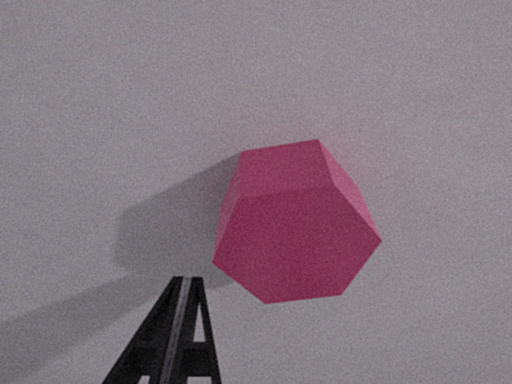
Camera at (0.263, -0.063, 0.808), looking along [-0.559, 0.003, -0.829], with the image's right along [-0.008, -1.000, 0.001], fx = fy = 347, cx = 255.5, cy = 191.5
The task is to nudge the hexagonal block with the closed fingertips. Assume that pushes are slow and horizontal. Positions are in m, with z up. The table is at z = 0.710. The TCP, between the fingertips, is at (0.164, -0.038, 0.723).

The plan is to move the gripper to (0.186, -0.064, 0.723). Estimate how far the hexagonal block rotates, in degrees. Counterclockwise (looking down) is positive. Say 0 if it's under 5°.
0

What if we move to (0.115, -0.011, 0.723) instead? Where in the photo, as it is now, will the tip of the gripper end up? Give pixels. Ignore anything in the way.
(142, 362)
